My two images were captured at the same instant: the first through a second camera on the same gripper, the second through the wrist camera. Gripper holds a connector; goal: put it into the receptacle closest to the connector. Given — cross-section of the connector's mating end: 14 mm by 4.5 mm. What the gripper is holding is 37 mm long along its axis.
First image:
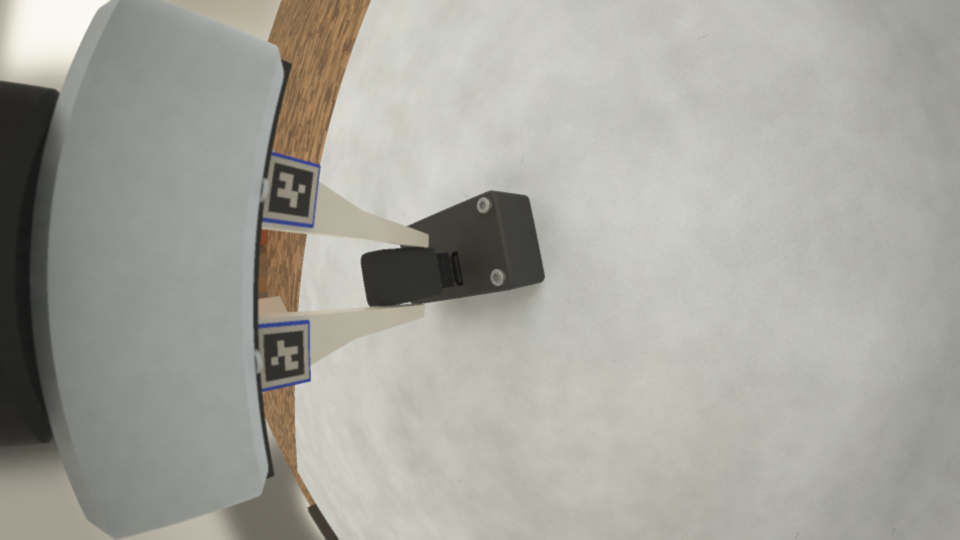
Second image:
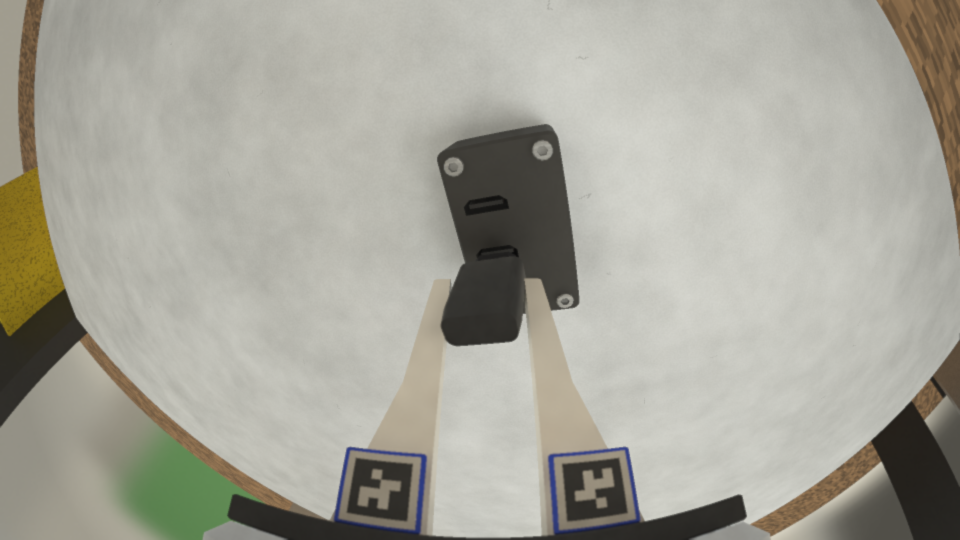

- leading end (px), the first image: (448, 269)
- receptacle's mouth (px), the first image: (456, 268)
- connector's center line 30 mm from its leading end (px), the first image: (387, 277)
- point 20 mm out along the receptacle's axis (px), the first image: (419, 273)
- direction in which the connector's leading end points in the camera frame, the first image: [0.66, -0.09, 0.75]
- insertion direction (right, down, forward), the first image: [0.66, -0.09, 0.75]
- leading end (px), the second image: (495, 259)
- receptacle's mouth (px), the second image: (496, 253)
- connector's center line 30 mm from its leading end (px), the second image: (483, 312)
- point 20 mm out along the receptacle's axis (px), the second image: (490, 283)
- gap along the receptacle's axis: 4.6 mm
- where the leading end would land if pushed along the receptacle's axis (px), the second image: (496, 253)
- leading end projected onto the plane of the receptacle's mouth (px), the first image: (456, 269)
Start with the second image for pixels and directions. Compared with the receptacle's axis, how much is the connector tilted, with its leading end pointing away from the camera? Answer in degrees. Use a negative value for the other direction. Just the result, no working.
0
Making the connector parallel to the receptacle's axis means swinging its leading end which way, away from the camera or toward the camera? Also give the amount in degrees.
0°
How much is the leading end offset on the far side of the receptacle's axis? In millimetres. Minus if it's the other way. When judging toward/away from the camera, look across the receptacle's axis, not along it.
-0.1
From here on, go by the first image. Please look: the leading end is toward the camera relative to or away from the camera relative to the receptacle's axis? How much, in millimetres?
away, 0.1 mm
